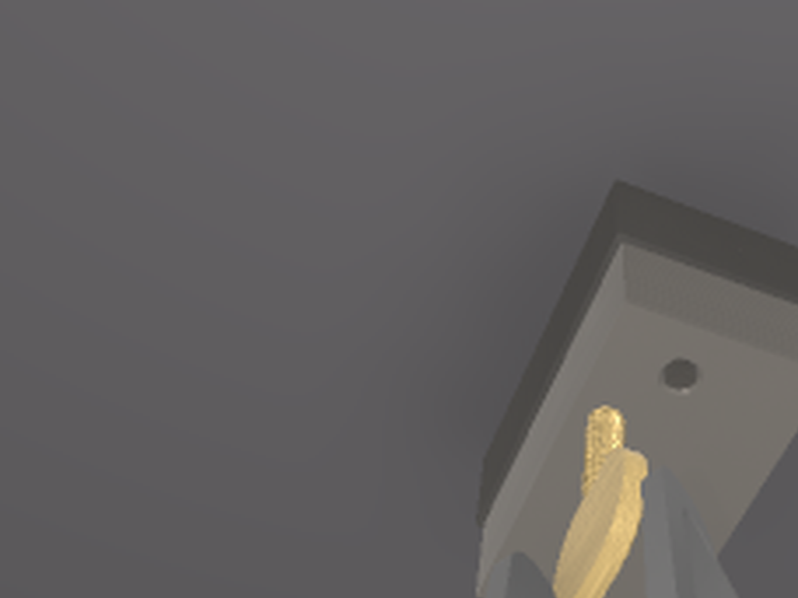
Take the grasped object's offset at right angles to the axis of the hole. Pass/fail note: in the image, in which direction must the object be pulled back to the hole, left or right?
Right

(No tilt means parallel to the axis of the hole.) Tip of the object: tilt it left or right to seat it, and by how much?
Left by 3°

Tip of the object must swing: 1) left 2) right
1

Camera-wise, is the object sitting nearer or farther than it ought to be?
nearer

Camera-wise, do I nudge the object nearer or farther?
farther

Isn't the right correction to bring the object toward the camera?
No
